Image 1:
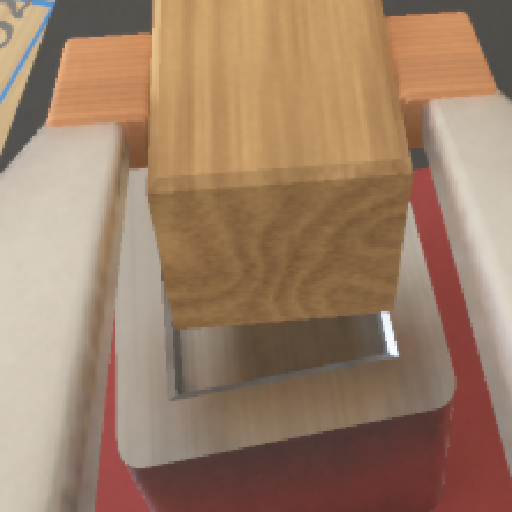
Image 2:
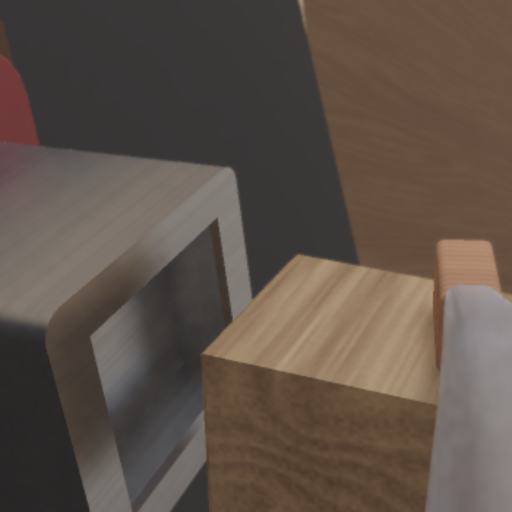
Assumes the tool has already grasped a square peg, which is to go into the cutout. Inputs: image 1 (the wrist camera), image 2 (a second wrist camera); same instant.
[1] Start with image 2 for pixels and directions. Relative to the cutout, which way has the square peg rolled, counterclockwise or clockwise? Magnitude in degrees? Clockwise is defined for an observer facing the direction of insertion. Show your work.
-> Across its leading end, its midline runs from (249, 303) to (253, 448)
Matched to the cutout, that would run from (245, 307) to (256, 444)
So it's rolled about 4° clockwise
Answer: Clockwise, 4°
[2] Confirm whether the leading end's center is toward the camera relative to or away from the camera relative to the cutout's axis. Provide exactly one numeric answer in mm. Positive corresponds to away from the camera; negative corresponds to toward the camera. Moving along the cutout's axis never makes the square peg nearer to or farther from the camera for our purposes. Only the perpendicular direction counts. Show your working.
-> Image 2: leading end at (251, 379), cutout at (178, 358)
Image 1: leading end at (277, 216), cutout at (268, 261)
Let g be the gap along the axis, d the offset away from image 2's camera, and s the offset downward in image 2
s ≈ 1.1 mm
In image 2 it looks 10.9 mm out along the axis: 0.87 g + 0.49 d = 10.9
In image 1 it looks 2.3 mm across the axis (right is positive): 0.71 d + 0.7 s = 2.3
Solving: g = 11.3 mm, d = 2.2 mm
Answer: 2.2
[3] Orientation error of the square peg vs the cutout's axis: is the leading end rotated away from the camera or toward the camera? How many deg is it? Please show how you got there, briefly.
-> If it were straight, the square peg would be seen about 65° from end-on
It's seen about 67° from end-on
Its rear end leans 67 - 65 = 2° away from the camera, so its leading end points toward the camera
Answer: Toward, 2°
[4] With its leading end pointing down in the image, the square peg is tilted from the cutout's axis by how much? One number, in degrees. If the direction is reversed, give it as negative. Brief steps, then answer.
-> Leading end at (251, 379)
20 mm back along its center line: (379, 407)
If it were straight, that would be at (379, 401)
The difference has a component of 6.3 px down in the image
At about 7.33 px/mm, that's 6.3 / 7.33 = 0.9 mm
Its rear end leans asin(0.9 / 20) = 3° that way, so its leading end points up in the image
Answer: -3
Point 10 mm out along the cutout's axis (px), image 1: (262, 229)
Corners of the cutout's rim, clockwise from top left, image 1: (163, 183), (346, 151), (389, 350), (175, 392)
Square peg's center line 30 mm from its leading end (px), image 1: (273, 96)
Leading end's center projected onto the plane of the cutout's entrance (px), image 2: (182, 367)
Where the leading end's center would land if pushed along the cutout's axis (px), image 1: (282, 253)
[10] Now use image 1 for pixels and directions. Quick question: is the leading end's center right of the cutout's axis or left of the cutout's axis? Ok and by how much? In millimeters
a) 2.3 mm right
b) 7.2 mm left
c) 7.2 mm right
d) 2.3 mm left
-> a
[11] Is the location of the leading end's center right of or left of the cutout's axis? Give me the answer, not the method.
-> Right
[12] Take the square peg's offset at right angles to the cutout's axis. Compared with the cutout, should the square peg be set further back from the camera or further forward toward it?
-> Further forward
